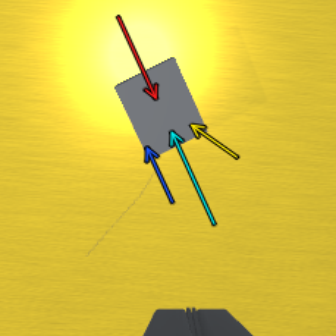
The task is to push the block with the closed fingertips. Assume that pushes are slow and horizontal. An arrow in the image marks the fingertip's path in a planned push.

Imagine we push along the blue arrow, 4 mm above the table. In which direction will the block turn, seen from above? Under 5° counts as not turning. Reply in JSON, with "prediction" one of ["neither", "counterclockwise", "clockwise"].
{"prediction": "clockwise"}
